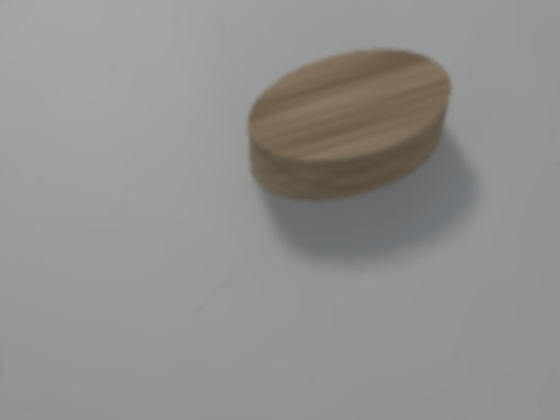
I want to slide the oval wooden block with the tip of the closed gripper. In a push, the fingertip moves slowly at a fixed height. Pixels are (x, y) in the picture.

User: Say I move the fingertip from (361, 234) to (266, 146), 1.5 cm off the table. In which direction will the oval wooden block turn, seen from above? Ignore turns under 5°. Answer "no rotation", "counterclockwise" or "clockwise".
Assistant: clockwise
